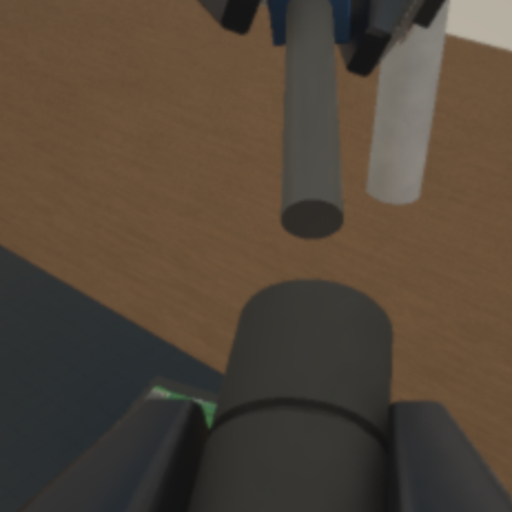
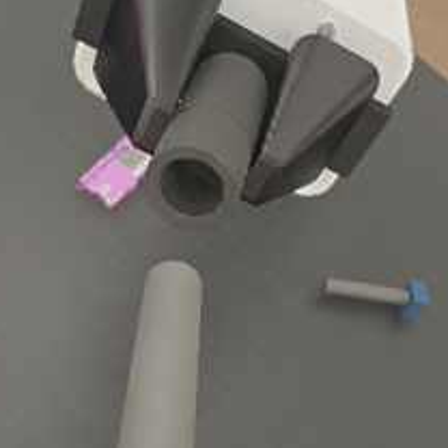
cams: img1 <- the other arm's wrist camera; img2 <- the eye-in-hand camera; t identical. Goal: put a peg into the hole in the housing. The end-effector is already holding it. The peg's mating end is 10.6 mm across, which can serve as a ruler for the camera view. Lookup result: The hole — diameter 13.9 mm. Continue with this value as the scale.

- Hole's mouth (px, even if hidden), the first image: (316, 329)
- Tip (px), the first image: (312, 220)
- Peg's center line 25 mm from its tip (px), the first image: (311, 121)
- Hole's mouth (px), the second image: (190, 190)
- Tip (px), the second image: (173, 285)
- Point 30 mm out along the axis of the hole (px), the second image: (154, 280)
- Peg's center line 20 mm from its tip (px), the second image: (166, 355)
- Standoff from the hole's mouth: 26 mm
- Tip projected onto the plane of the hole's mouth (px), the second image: (201, 209)
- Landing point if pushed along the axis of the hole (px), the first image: (290, 342)
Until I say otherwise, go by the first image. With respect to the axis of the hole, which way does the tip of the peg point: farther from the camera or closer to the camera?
Farther
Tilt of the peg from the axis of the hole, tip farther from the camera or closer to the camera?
Farther
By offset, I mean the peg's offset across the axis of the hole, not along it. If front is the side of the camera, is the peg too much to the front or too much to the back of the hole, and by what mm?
Too much to the back, 4 mm.
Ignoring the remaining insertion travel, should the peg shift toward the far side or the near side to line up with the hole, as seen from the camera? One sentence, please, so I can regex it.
It should shift toward the near side.
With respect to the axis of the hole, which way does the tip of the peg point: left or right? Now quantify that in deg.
8° right
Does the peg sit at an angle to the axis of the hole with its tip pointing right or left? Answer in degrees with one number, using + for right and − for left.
8
